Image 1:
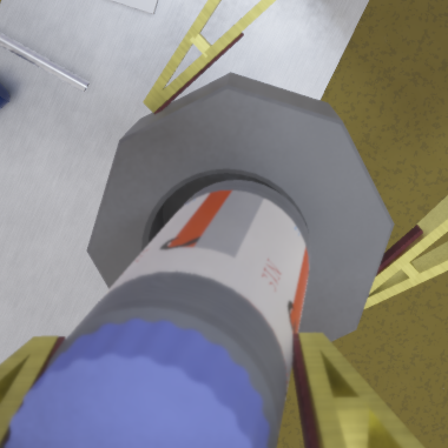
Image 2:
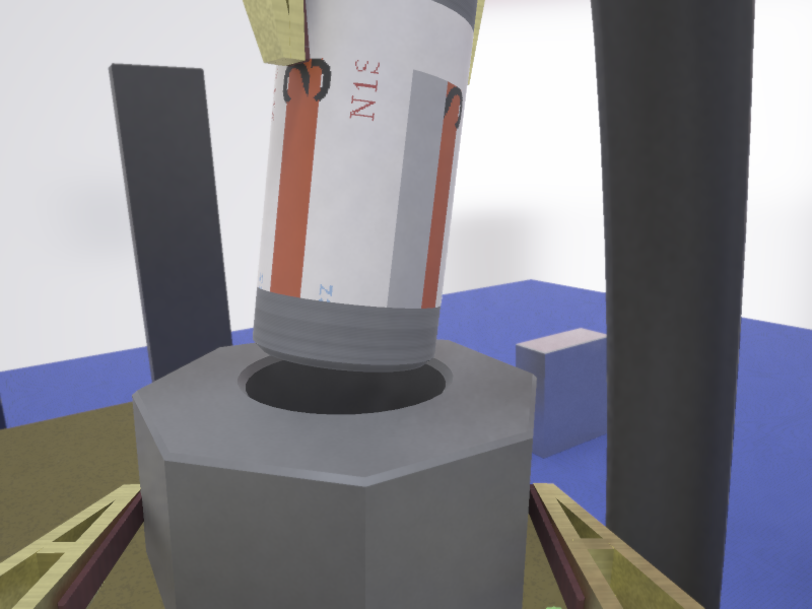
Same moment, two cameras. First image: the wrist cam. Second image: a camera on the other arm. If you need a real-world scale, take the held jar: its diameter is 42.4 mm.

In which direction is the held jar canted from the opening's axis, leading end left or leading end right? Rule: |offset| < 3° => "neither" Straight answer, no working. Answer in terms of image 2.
Left
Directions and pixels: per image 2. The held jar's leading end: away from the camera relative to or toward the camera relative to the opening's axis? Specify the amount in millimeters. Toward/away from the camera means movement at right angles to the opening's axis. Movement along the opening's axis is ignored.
Toward, 5.9 mm
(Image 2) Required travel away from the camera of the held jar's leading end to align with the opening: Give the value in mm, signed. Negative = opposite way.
5.9
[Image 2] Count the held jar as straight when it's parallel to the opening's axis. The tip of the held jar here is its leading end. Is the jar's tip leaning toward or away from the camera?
It's leaning toward the camera.
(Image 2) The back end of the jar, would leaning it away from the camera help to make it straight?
No
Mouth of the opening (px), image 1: [226, 251]
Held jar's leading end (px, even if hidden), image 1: [240, 247]
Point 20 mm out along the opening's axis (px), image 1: [224, 276]
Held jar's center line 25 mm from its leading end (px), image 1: [225, 279]
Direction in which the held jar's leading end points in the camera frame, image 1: [0.12, -0.15, 0.98]
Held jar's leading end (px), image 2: [344, 352]
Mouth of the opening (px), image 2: [347, 373]
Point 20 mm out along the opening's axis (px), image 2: [346, 294]
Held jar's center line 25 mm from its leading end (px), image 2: [355, 246]
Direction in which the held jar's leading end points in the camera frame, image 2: [-0.11, 0.99, 0.11]
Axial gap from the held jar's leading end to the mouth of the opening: 7.2 mm
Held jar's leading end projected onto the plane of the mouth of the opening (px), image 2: [344, 381]
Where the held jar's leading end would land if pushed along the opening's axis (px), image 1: [241, 239]
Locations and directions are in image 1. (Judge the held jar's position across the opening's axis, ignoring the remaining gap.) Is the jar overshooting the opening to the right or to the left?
right
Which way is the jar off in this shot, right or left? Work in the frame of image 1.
It's off to the right.
